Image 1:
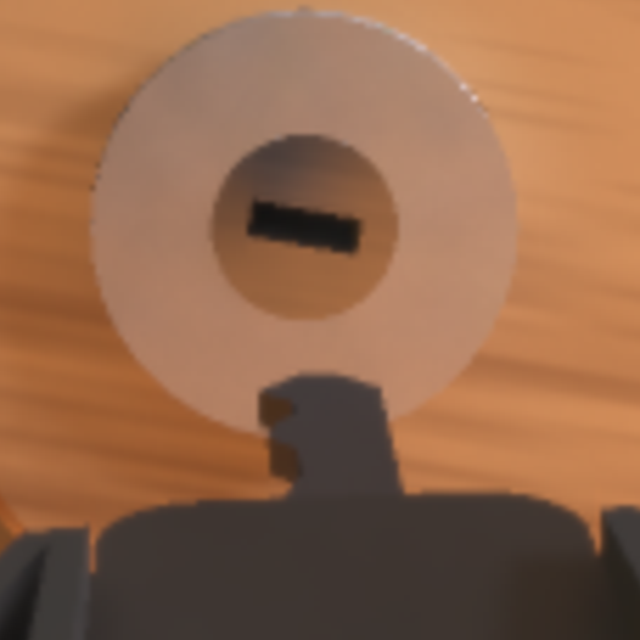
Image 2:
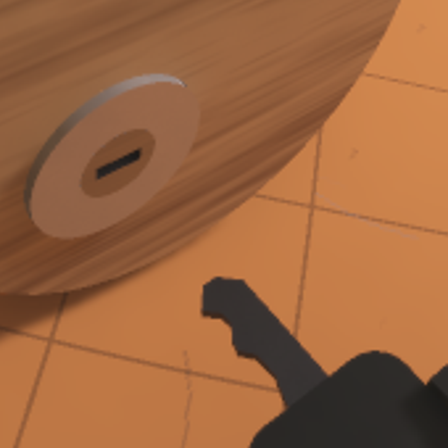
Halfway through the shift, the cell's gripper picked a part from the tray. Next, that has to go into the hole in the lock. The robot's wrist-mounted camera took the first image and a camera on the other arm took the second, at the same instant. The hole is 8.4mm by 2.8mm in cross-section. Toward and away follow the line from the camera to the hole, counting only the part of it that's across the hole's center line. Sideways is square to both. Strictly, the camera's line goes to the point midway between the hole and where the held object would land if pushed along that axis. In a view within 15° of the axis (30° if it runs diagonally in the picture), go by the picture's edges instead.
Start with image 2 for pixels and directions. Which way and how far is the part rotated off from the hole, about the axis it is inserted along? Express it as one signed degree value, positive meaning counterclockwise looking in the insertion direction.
+12°
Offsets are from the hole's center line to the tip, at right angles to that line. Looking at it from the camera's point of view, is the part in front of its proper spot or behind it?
behind
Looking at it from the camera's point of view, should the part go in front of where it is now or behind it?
front
